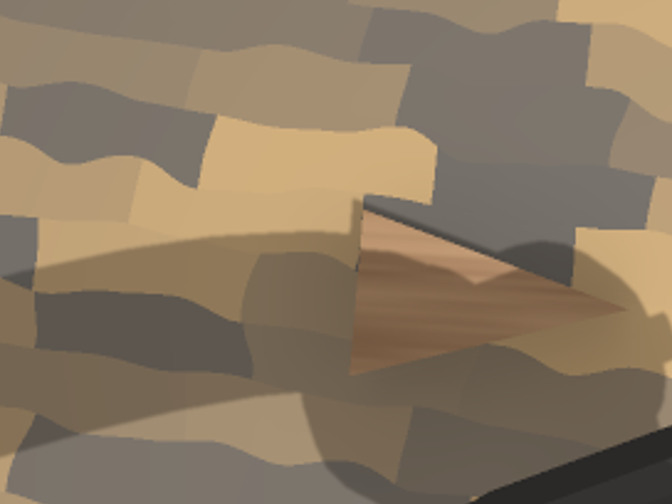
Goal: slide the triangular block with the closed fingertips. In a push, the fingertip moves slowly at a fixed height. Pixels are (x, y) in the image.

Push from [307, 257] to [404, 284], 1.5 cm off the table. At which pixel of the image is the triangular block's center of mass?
[452, 297]

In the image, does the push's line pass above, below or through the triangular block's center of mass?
Through it

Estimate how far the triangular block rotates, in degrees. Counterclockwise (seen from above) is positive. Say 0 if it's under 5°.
0
